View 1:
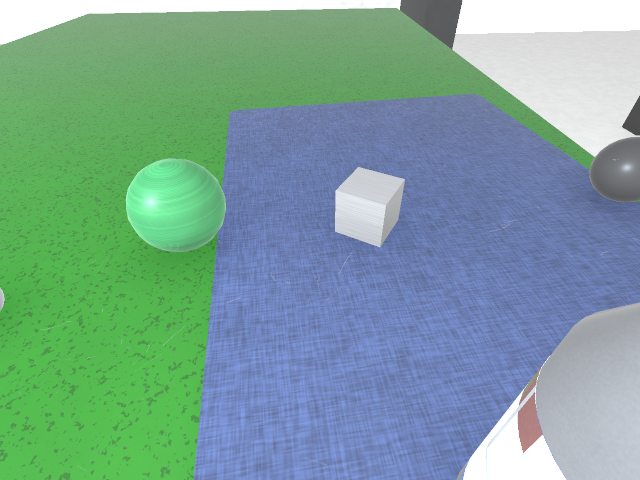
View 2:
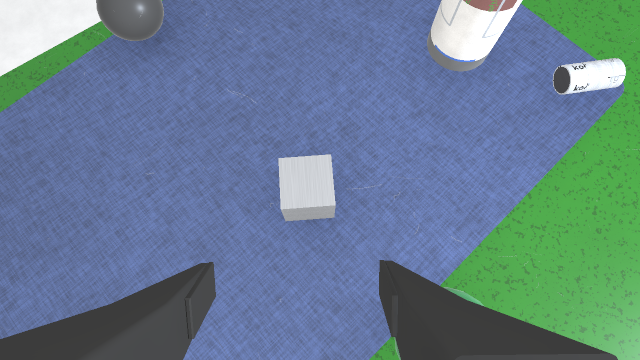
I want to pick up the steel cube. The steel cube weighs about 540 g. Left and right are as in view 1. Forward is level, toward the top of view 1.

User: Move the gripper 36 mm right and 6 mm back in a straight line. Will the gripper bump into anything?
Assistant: No.
